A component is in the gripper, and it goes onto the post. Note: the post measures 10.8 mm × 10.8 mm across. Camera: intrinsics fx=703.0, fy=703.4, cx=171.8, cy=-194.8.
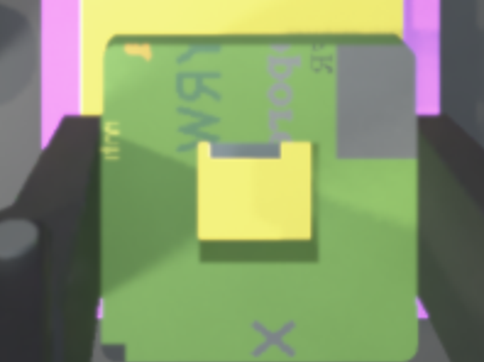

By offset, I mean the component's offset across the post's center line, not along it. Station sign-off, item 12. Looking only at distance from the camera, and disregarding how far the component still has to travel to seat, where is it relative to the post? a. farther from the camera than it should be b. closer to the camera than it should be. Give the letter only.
a

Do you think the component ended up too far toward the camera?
No

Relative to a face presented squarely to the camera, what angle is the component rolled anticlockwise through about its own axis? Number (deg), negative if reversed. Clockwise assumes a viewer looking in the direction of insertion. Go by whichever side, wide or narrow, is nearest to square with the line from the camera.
-13

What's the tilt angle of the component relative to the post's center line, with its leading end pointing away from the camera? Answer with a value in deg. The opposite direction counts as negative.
0

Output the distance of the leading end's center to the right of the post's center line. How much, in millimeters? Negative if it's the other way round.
-0.6
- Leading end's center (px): (254, 181)
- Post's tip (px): (245, 123)
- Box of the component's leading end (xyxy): [105, 31, 403, 331]
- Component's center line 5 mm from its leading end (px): (259, 202)
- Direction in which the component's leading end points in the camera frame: [0.00, 0.01, 1.00]
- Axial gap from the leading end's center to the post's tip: 13.2 mm
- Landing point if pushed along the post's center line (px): (244, 134)
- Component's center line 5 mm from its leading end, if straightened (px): (259, 202)
